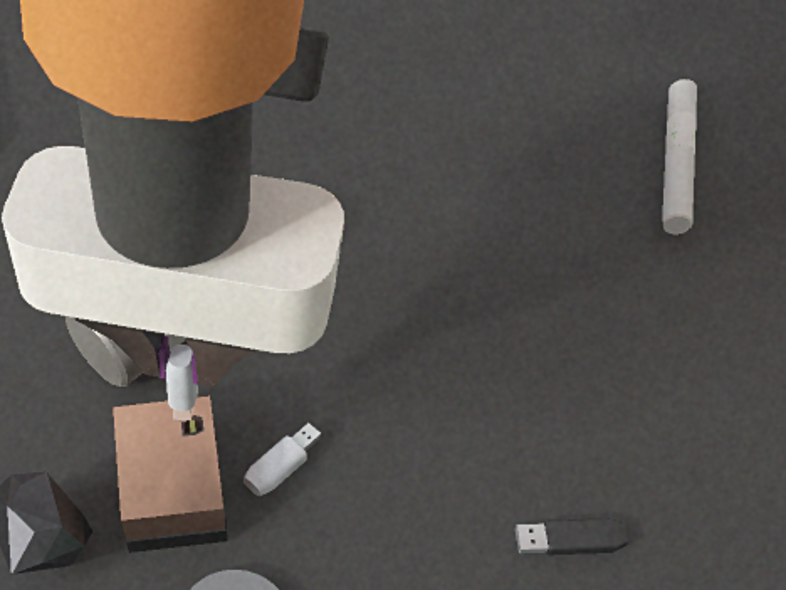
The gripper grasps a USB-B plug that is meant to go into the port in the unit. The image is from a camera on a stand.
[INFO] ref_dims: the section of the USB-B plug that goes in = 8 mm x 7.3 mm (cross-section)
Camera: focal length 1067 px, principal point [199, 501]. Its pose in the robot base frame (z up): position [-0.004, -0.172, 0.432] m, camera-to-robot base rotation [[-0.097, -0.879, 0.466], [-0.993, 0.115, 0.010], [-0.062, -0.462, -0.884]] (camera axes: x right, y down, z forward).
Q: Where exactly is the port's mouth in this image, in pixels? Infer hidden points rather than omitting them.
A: [192, 425]
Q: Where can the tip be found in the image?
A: [184, 413]
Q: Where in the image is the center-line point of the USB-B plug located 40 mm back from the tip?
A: [180, 357]
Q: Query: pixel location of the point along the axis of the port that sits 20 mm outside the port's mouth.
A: [189, 400]
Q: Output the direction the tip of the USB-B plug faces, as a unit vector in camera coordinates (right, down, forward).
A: [0.02, 0.47, 0.88]
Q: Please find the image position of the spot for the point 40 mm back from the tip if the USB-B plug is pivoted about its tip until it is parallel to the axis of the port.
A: [176, 357]
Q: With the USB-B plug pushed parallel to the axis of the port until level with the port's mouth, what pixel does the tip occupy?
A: [187, 437]
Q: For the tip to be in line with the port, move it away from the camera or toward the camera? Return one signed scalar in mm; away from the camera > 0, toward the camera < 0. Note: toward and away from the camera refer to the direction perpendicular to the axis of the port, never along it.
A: +6.2
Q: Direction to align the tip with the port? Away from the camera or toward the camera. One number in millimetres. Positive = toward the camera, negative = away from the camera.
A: -6.2
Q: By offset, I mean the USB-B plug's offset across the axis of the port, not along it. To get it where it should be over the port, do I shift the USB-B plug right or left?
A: right
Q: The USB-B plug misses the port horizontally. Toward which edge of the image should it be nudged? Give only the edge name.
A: right
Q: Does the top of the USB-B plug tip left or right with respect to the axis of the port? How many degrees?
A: Right, 3 degrees
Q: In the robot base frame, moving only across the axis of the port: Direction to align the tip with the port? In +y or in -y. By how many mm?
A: -y, 2.7 mm
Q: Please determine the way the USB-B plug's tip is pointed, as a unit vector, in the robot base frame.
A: [0.00, 0.04, -1.00]
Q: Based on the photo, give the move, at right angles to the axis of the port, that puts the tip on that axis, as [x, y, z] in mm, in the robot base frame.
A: [6.2, -2.7, 0.0]
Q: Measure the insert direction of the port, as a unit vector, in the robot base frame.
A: [0.00, 0.00, -1.00]
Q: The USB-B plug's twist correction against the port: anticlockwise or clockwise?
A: The twist correction is anticlockwise.
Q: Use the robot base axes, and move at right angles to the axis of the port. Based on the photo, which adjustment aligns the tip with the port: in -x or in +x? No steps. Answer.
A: +x
